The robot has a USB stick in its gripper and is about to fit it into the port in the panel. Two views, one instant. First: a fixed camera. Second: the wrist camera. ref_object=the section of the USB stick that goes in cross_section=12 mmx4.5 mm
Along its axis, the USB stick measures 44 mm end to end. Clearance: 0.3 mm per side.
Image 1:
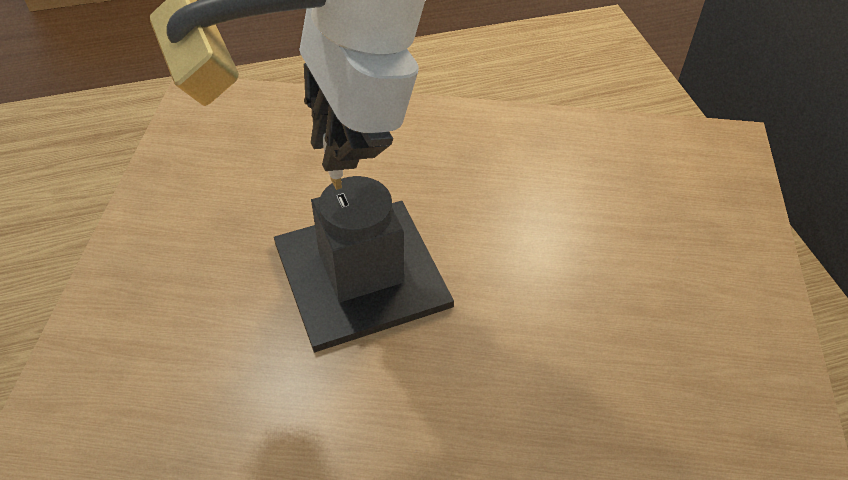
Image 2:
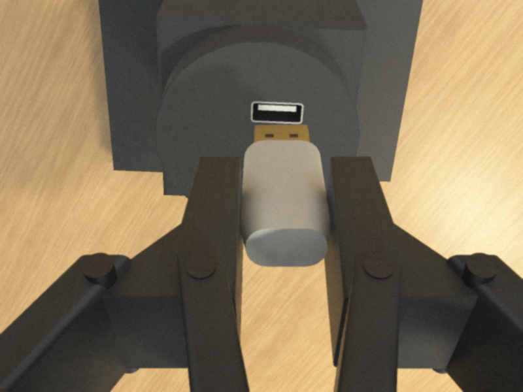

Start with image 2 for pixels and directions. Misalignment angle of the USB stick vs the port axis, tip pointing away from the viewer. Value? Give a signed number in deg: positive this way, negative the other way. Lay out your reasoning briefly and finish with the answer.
If it were straight, the USB stick would be seen about 27° from end-on
It's seen about 26° from end-on
Its tail end leans 27 - 26 = 1° toward the viewer, so its tip points away from the viewer
Final answer: 1
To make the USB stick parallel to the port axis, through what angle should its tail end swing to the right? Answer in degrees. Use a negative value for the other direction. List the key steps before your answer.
Tip at [281, 133]
30 mm back along its center line: [284, 204]
If it were straight, that would be at [284, 205]
The difference has a component of 0.4 px to the left
At about 5.33 px/mm, that's 0.4 / 5.33 = 0.1 mm
Its tail end leans asin(0.1 / 30) = 0° that way
Final answer: 0
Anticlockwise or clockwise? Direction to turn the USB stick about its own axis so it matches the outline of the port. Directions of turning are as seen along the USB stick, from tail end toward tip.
Clockwise
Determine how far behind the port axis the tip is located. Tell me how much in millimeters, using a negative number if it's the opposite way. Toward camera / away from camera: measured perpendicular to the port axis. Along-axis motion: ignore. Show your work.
Image 2: tip at [281, 133], port at [277, 112]
Image 1: tip at [336, 183], port at [342, 200]
Let g be the gap along the axis, d the offset away from image 2's camera, and s the offset to the right in image 2
s ≈ 0.7 mm
In image 2 it looks 4.7 mm out along the axis: 0.42 g + 0.91 d = 4.7
In image 1 it looks 12.3 mm out along the axis: 0.68 g + 0.25 d + 0.69 s = 12.3
Solving: g = 18.6 mm, d = -3.4 mm
Final answer: -3.4
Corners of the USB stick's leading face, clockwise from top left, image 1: [330, 179], [336, 177], [342, 188], [336, 190]
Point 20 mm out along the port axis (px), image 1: [340, 181]
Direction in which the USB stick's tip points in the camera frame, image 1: [-0.01, 0.64, 0.77]
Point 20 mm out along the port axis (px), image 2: [278, 149]
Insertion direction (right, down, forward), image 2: [0.00, -0.53, 0.85]
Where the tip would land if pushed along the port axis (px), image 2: [279, 100]
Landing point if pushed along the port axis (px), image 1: [338, 201]
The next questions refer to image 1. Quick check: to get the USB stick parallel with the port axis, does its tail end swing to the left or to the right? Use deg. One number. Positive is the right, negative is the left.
0
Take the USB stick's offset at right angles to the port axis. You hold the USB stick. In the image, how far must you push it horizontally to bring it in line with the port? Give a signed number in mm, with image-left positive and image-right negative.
-3.5 mm
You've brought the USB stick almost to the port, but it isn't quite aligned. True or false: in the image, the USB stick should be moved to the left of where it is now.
False
